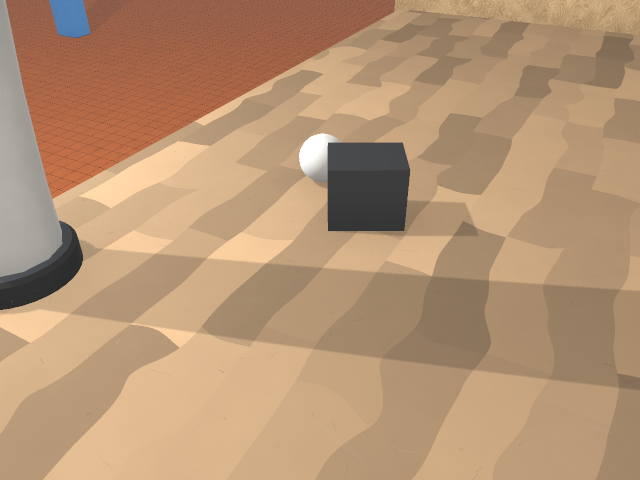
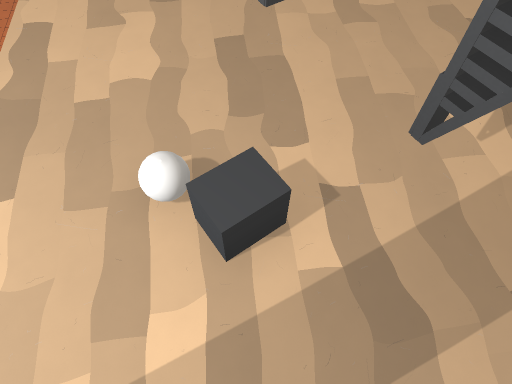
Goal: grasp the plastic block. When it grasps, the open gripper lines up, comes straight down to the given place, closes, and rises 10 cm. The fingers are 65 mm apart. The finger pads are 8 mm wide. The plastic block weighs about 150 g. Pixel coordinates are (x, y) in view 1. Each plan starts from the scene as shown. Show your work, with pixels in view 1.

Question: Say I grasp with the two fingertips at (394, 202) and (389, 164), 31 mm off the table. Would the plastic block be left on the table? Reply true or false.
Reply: Way in: clear.
The fingers overlap it by 24 mm from their tips.
Width at the pads: 49 mm
Once gripped, the pads press on it head-on.
Weight: about 150 g
Center of mass: (365, 186), 21 mm horizontally from the middle of where it's gripped
The pads can hold that.
Answer: false

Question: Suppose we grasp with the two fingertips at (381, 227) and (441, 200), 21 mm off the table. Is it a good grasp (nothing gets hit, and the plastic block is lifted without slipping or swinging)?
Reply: Way in: clear.
Between the pads: nothing. They close 4 mm to the side of it.
Answer: No

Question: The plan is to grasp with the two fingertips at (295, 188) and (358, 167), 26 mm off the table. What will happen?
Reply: Way in: clear.
The fingers overlap it by 29 mm from their tips.
They meet a corner or a slope.
That's too steep for friction to hold.
Answer: It slips out as the fingers close.

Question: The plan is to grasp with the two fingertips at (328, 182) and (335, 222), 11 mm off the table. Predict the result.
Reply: Way in: a finger hits the ball at (323, 160).
Answer: A finger hits the ball on the way in.

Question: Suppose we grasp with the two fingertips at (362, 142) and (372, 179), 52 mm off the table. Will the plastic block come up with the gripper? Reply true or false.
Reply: Way in: clear.
The fingers overlap it by 3 mm from their tips.
Width at the pads: 49 mm
Once gripped, the pads press on it head-on.
Weight: about 150 g
Center of mass: (365, 186), 1 mm horizontally from the middle of where it's gripped
The pads can hold that.
Answer: true

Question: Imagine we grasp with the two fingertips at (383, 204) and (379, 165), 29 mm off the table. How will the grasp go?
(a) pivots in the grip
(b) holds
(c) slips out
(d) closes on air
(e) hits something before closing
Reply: Way in: clear.
The fingers overlap it by 26 mm from their tips.
Width at the pads: 49 mm
Once gripped, the pads press on it head-on.
Weight: about 150 g
Center of mass: (365, 186), 13 mm horizontally from the middle of where it's gripped
The pads can hold that.
Answer: b

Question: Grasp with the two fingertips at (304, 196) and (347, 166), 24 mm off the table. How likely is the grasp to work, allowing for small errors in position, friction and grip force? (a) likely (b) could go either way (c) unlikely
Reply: Way in: clear.
The fingers overlap it by 31 mm from their tips.
They meet a corner or a slope.
That's too steep for friction to hold.
Answer: c

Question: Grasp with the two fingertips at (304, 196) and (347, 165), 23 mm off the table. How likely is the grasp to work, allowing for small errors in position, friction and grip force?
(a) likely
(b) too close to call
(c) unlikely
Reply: Way in: clear.
The fingers overlap it by 32 mm from their tips.
They meet a corner or a slope.
That's too steep for friction to hold.
Answer: c
